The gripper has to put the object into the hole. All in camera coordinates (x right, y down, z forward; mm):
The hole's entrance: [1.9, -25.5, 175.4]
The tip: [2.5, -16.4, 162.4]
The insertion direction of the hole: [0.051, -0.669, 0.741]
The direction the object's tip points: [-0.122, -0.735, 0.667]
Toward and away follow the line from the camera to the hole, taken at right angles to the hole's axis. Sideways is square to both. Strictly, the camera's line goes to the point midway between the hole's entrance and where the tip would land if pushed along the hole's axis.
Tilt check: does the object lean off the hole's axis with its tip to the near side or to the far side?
Near side
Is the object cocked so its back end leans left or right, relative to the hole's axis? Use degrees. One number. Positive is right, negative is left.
10
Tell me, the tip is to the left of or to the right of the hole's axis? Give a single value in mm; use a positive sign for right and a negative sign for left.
1
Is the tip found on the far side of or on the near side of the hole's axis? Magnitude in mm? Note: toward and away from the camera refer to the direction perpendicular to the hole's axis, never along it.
Near side, 2 mm
